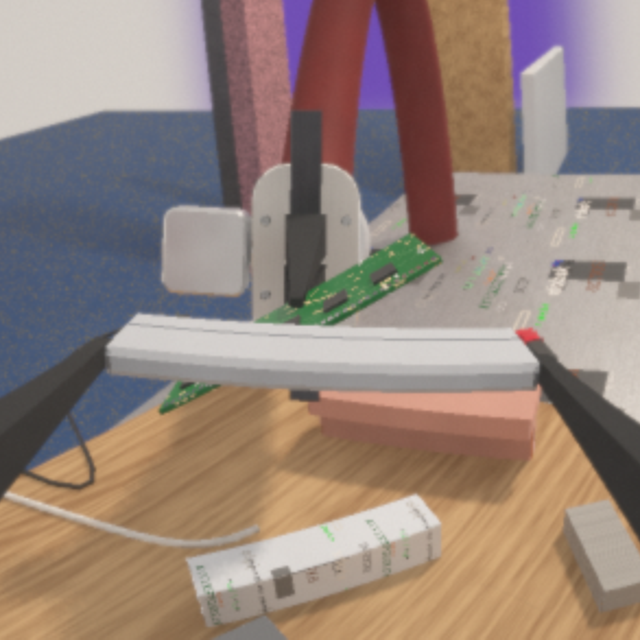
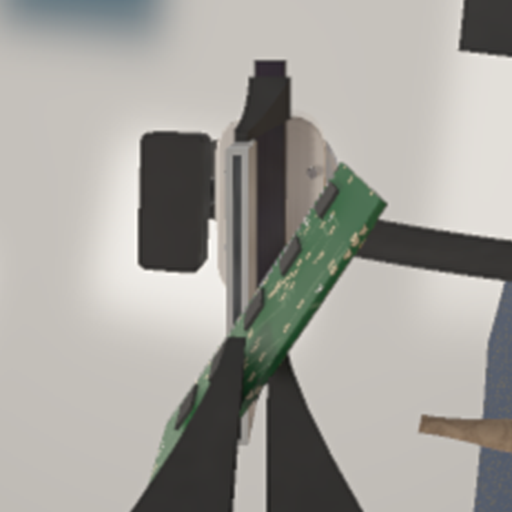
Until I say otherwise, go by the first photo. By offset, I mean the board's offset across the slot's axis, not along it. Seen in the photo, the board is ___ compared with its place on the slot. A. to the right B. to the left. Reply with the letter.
B

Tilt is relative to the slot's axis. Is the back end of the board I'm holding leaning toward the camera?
No.

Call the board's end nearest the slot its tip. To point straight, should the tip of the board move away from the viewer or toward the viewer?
away

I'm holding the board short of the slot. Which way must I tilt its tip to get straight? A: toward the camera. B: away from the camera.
B

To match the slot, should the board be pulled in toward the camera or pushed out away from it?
Pulled in
